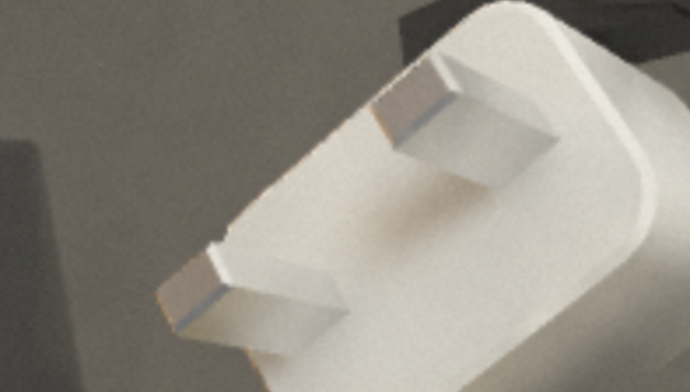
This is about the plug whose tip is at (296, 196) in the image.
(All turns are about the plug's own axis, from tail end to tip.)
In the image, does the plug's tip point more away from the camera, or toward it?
Toward
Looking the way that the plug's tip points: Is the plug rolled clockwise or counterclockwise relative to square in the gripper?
Clockwise
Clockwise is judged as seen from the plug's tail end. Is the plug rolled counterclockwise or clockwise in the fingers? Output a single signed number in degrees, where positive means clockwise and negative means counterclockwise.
+28
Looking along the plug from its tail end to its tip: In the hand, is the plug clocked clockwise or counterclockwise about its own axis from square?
Clockwise
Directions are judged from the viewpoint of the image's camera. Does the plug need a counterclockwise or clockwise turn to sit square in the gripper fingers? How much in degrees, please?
Clockwise, 28 deg
